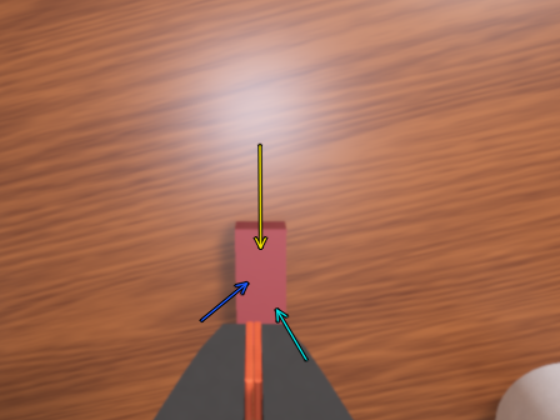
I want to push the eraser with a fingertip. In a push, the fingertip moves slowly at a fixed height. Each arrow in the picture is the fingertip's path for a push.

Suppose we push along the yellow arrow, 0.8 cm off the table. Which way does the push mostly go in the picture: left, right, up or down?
down

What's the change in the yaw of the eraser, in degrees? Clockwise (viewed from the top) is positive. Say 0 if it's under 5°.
0
